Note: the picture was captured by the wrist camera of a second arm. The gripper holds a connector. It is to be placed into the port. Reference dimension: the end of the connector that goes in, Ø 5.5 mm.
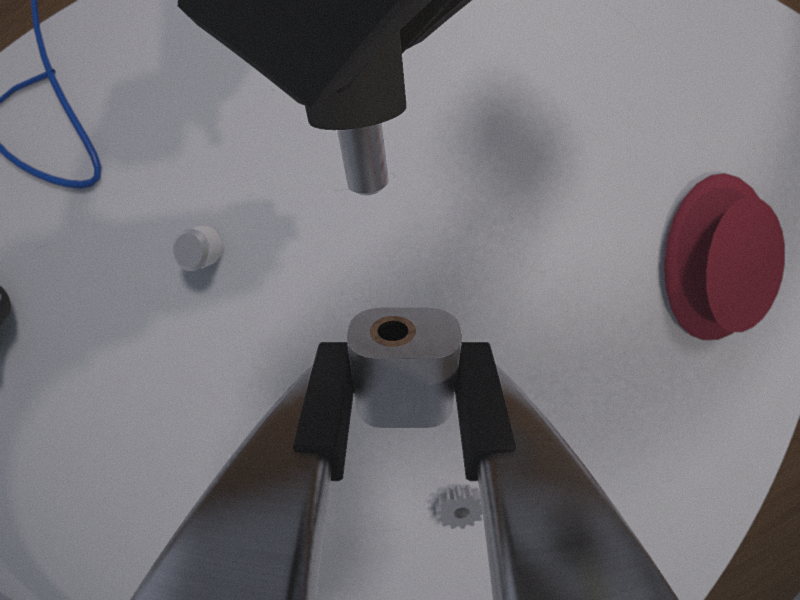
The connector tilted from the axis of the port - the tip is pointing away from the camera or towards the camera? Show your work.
If it were straight, the connector would be seen about 69° from end-on
It's seen about 60° from end-on
Its tail end leans 69 - 60 = 9° towards the camera, so its tip points away from the camera
Answer: Away

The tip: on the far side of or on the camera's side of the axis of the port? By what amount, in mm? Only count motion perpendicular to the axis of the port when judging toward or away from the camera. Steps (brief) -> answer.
Tip at (369, 187), port at (392, 330)
Gap along the axis ≈ 28.7 mm
Pushed straight in, it lands at (377, 345)
Its miss has a component of 14.3 px towards the camera
Scale that way ≈ 3.8 px/mm
Offset = 14.3 / 3.8 = 3.8 mm
Answer: Camera's side, 3.8 mm

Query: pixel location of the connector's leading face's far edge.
(368, 181)

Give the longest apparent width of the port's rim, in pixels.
31 px

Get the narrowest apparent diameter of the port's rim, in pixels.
21 px

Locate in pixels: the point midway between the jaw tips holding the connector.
(318, 31)

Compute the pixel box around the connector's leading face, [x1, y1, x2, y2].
[354, 180, 383, 195]

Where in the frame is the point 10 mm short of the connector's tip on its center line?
(358, 118)

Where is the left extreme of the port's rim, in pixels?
(377, 331)

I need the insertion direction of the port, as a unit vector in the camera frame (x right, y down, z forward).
[0.00, 0.79, 0.62]

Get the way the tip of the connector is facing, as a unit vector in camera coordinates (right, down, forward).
[0.08, 0.67, 0.74]

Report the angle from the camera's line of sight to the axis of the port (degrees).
48 deg
